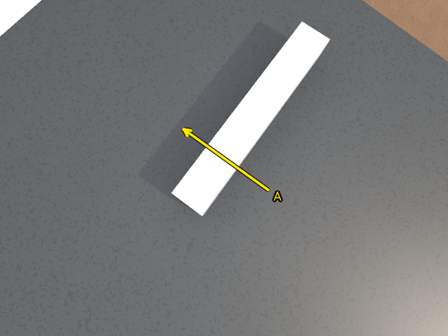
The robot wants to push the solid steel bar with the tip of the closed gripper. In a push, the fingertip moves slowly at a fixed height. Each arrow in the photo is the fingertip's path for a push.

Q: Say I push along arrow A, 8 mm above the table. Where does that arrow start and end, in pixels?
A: From (268, 189) to (183, 129)

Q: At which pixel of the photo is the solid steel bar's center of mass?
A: (252, 118)

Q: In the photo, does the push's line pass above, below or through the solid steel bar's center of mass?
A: Below it

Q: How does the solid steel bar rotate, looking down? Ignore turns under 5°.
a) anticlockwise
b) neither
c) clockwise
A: c
